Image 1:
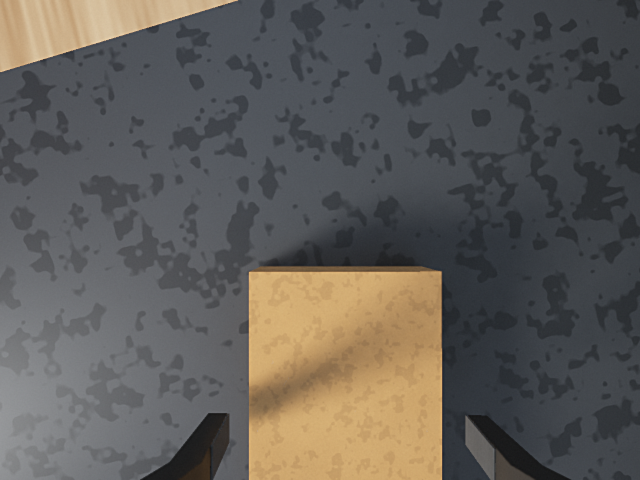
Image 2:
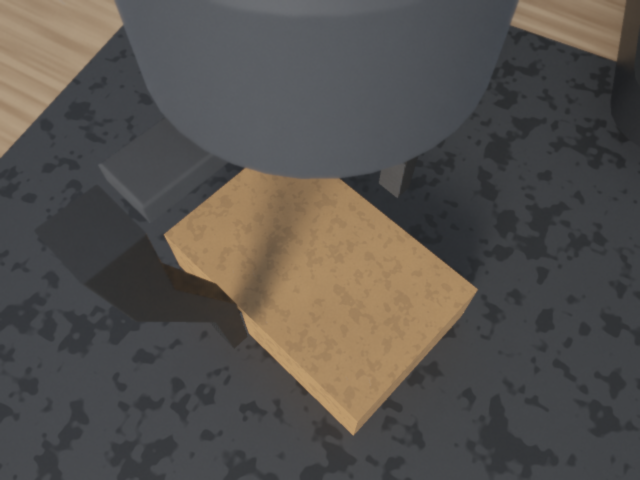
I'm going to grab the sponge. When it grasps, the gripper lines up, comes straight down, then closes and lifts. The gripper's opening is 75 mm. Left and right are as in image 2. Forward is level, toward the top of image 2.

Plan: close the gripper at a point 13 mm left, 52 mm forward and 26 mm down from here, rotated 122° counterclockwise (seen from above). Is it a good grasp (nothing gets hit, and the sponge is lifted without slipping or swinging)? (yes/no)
no
